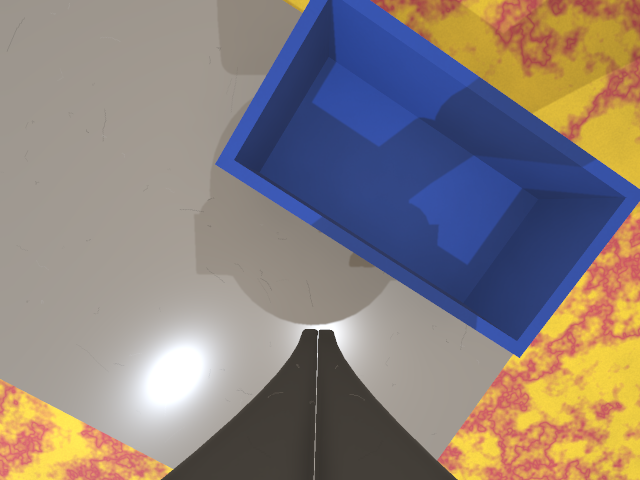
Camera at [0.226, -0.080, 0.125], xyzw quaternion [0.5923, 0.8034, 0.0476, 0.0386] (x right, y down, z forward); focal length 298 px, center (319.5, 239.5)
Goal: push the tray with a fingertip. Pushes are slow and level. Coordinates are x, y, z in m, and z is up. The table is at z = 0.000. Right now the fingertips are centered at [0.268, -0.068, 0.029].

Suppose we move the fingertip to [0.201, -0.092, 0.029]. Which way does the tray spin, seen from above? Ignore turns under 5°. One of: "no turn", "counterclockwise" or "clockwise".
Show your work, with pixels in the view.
The push goes from [318, 333] to [308, 115].
In the view, it goes mostly up.
The center of mass is at [407, 184]. Projected to the push's height, it's at [419, 181].
The push's line passes left of the center of mass.
Pushing up, left of the center of mass, turns it clockwise.
Answer: clockwise
